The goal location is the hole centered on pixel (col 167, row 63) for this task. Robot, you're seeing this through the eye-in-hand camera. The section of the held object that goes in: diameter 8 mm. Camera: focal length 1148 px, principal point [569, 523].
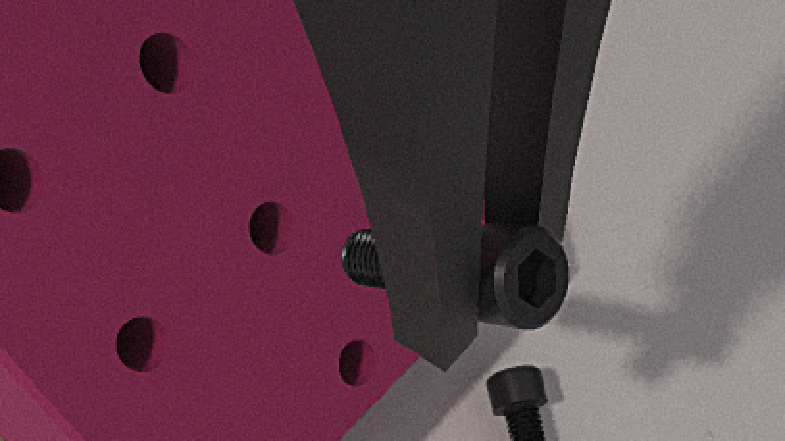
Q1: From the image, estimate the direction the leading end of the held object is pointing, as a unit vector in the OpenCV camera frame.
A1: [-0.71, -0.23, 0.67]
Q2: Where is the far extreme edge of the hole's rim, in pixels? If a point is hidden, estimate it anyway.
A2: [193, 66]
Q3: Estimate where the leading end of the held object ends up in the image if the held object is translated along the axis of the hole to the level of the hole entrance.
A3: [248, 240]
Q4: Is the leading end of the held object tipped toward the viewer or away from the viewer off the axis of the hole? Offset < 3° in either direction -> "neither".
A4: neither
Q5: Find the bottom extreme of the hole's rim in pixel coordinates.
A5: [168, 94]
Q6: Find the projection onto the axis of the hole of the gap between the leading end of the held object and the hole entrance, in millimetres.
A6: 29.1
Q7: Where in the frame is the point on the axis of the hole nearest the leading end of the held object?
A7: [284, 59]
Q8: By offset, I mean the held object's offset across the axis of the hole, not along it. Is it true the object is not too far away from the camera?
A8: No
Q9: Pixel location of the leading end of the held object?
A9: [363, 257]
